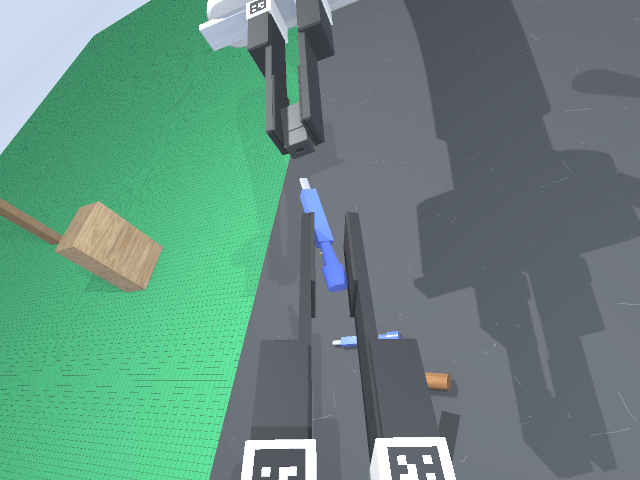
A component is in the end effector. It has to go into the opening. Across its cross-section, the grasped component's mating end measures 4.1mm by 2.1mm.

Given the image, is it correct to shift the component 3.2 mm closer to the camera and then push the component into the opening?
No. That move goes the wrong way. Tilt the component's tail end 8° left and 2° farther from the camera, pivoting on its tip. Roll it 36° counterclockwise, as seen from its tail end. Shift the component 3.2 mm farther from the camera. Then push it straight in.
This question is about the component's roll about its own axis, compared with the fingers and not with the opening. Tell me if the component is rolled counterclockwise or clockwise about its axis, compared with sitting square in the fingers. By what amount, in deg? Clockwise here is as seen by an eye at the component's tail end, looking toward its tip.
Unclear from this view: probably between 51° clockwise and 8° clockwise. I'd look again from closer, or from another side.
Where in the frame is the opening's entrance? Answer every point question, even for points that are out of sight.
(300, 150)
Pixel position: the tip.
(303, 179)
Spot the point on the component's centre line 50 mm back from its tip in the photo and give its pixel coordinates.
(331, 265)
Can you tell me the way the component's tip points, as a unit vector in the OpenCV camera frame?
[-0.26, -0.81, 0.52]
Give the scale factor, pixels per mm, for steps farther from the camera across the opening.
1.3
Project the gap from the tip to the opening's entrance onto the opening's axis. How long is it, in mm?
22.0 mm
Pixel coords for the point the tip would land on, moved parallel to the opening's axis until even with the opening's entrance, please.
(299, 145)
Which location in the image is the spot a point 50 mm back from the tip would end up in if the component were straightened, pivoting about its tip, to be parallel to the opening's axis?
(315, 270)
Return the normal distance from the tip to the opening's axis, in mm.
3.2 mm
